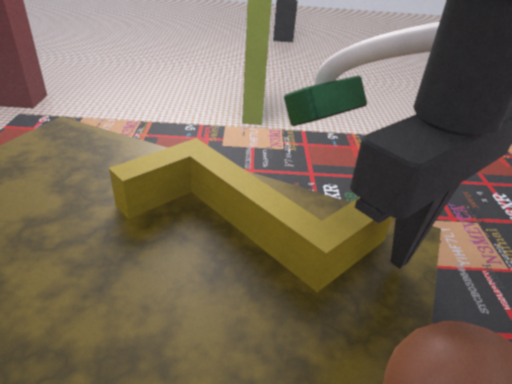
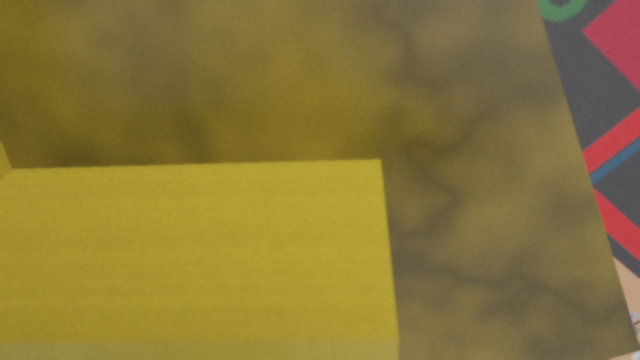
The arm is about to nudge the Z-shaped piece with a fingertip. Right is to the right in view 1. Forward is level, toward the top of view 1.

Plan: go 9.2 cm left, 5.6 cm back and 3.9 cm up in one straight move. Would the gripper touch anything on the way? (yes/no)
no
